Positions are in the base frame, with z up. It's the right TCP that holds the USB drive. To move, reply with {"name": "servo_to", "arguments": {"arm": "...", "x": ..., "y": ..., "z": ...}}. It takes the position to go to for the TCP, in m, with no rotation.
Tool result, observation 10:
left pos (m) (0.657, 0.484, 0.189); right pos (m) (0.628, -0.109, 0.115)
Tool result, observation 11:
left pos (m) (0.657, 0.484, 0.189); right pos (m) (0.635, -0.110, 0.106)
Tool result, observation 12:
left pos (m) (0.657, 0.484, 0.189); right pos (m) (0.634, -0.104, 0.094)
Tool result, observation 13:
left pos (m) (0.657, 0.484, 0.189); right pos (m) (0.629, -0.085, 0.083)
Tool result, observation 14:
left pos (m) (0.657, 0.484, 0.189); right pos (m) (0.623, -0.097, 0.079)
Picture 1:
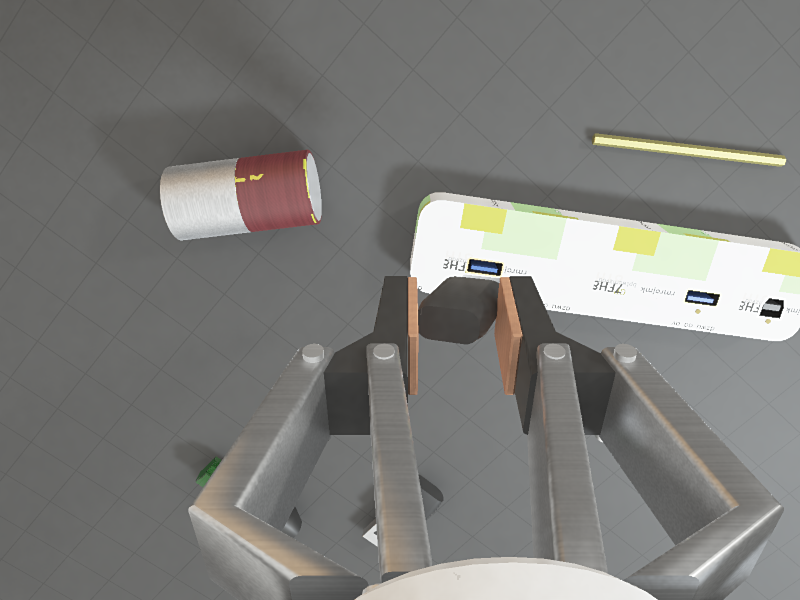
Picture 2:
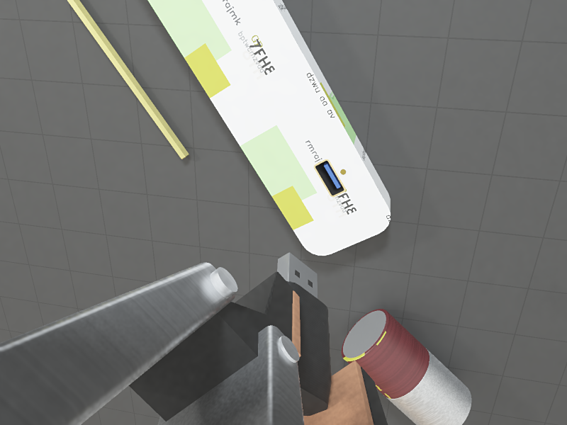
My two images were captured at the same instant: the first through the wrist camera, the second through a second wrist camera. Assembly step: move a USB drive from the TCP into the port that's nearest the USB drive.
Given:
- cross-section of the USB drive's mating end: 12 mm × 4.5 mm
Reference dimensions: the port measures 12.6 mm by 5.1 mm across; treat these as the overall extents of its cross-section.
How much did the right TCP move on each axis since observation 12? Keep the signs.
(-0.011, 0.007, -0.015)
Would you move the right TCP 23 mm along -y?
{"name": "servo_to", "arguments": {"arm": "right", "x": 0.623, "y": -0.120, "z": 0.079}}
